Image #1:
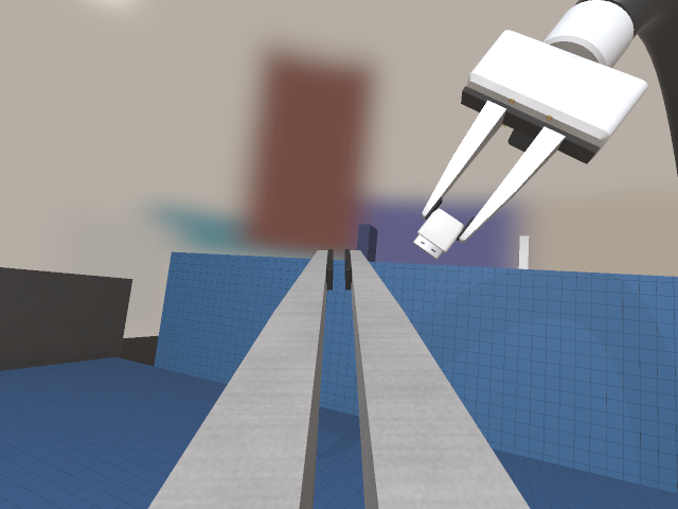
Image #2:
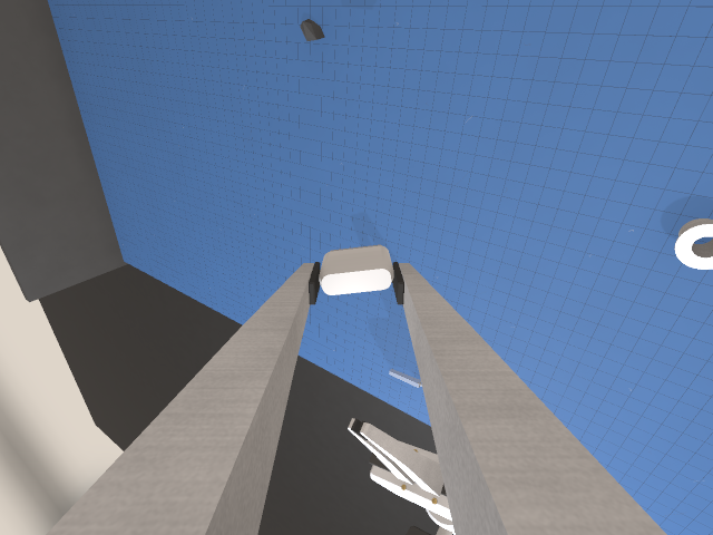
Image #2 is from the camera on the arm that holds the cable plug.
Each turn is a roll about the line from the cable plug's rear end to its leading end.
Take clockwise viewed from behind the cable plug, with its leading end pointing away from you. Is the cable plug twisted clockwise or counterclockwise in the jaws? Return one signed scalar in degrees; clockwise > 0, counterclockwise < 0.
-6.8
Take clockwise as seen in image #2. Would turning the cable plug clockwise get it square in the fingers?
yes
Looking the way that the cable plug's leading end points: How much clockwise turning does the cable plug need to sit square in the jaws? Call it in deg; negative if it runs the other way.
6.8
